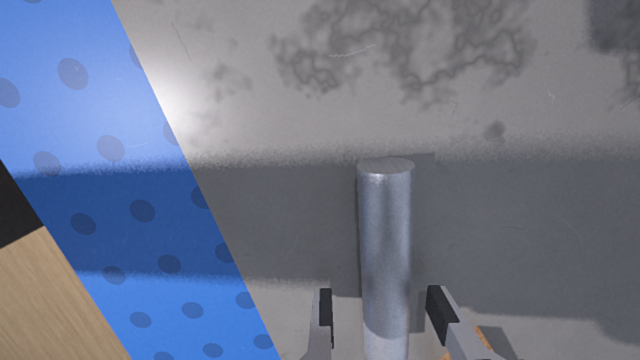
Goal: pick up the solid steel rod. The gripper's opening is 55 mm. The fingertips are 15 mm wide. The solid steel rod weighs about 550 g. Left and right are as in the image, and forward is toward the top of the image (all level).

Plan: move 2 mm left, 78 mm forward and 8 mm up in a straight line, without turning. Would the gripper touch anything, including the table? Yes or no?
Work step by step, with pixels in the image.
Path of the gripper's tip: [378, 298] to [389, 178]
Height above the table: 12 mm to 20 mm
Nothing is in the way.
Answer: No
